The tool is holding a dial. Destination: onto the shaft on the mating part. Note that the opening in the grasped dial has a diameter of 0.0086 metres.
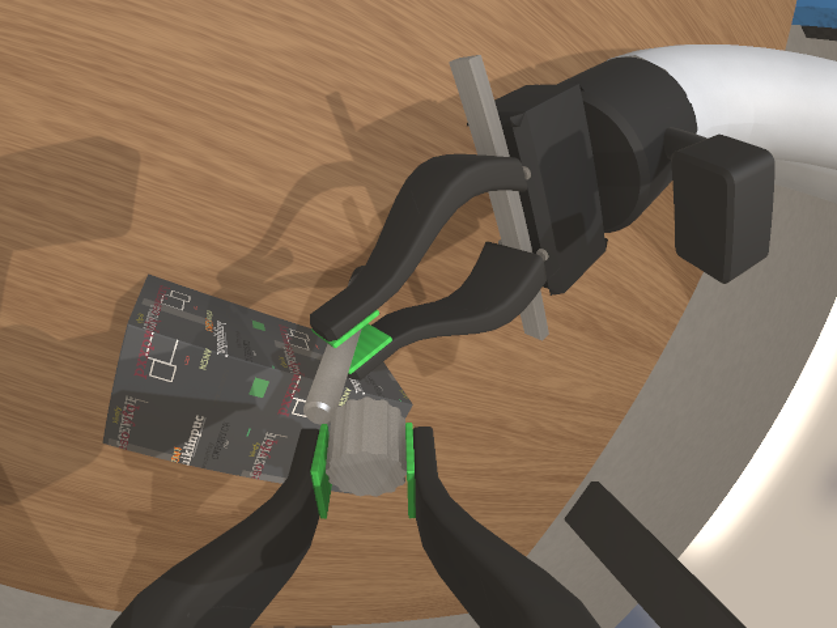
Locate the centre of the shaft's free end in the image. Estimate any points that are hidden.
(318, 415)
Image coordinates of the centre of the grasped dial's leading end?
(368, 422)
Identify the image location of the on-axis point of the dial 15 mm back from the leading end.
(366, 473)
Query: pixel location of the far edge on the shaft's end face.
(316, 423)
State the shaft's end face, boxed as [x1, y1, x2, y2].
[305, 406, 330, 424]
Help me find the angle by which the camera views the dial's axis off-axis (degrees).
49°
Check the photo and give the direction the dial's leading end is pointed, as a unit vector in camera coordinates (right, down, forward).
[-0.04, -0.59, 0.81]
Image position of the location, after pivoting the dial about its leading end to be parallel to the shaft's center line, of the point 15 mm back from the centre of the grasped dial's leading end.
(357, 471)
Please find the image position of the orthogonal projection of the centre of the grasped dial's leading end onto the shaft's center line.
(316, 419)
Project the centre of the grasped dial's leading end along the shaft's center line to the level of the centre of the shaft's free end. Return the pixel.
(369, 419)
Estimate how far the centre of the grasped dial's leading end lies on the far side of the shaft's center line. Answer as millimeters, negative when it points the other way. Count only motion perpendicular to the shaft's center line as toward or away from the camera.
-4.2
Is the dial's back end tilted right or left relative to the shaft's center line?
right
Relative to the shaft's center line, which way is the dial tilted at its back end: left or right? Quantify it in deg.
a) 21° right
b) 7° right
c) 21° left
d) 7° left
b
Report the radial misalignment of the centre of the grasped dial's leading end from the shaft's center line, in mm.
13.1 mm
